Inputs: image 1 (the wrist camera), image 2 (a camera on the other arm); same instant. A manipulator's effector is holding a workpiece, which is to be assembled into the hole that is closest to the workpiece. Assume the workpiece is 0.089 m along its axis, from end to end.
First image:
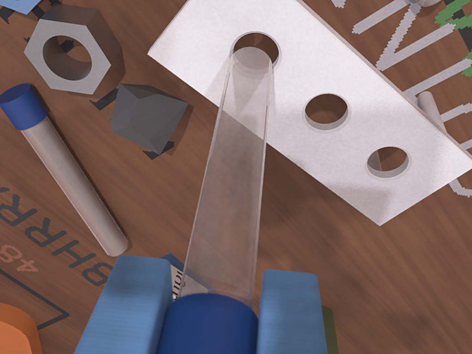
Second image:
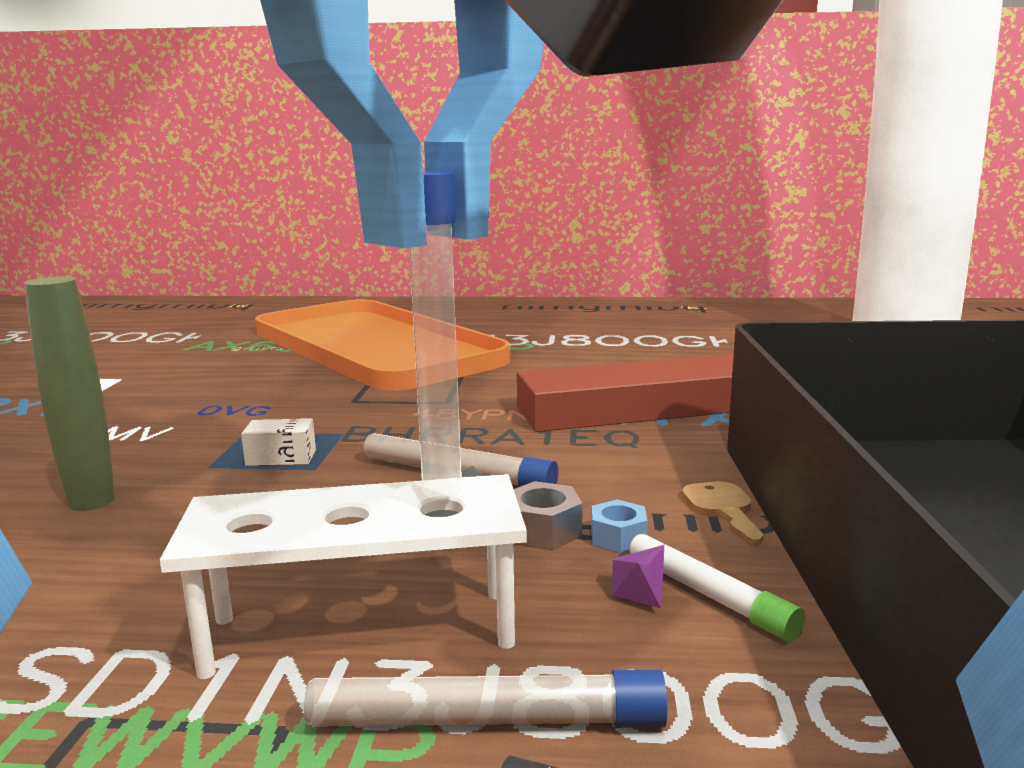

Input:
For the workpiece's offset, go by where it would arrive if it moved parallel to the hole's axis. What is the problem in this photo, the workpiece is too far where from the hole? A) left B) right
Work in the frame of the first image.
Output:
A

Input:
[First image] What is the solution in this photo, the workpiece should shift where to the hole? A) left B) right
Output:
B

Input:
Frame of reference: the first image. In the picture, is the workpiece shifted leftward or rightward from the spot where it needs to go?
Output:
It's shifted leftward.
